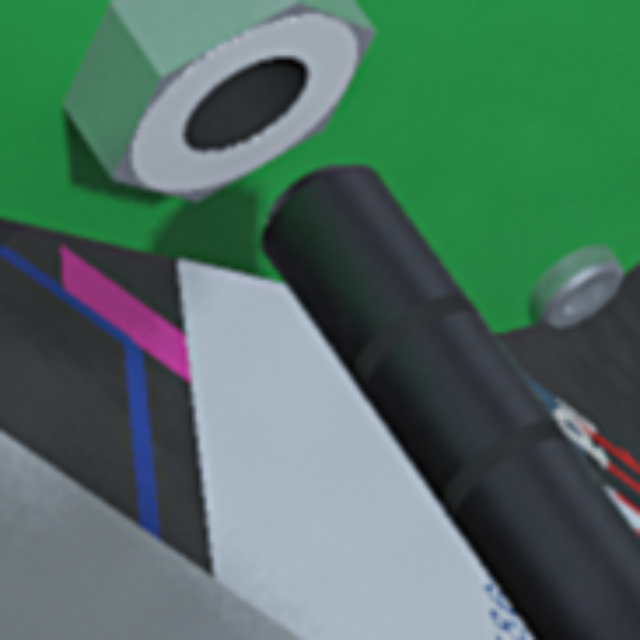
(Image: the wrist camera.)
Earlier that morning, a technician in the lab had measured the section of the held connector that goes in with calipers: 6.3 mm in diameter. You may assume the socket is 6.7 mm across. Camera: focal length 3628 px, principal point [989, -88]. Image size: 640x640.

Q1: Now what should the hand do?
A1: It's lined up and straight, so push it straight in.
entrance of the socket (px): [246, 104]
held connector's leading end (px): [309, 197]
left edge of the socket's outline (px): [185, 144]
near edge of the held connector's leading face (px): [297, 179]
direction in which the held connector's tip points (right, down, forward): [-0.59, -0.70, 0.40]
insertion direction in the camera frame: [-0.58, -0.71, 0.40]
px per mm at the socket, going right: 21.8
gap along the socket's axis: 5.9 mm
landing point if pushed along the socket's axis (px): [245, 104]
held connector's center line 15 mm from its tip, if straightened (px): [481, 445]
